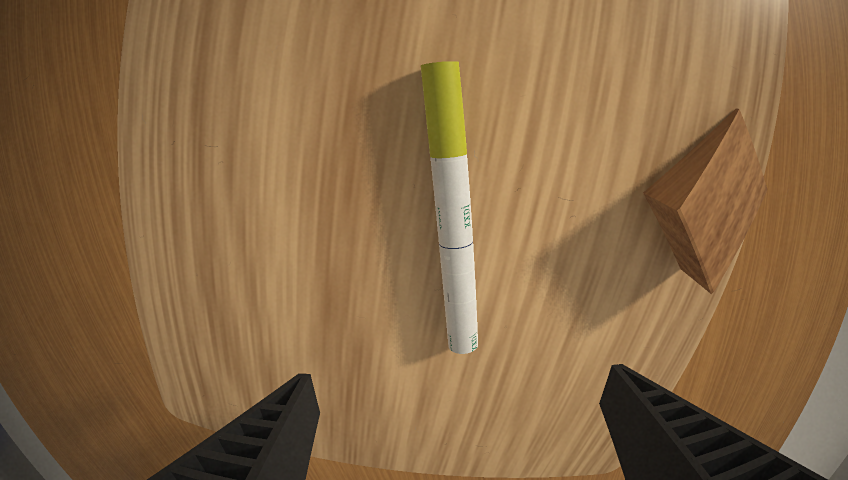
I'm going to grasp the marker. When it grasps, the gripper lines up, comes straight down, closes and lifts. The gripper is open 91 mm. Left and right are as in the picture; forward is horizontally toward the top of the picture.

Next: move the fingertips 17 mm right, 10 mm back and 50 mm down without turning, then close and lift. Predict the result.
The fingers miss it, and close on air.

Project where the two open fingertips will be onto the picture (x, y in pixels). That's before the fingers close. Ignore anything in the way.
(386, 332) and (592, 324)

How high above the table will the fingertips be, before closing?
41 mm
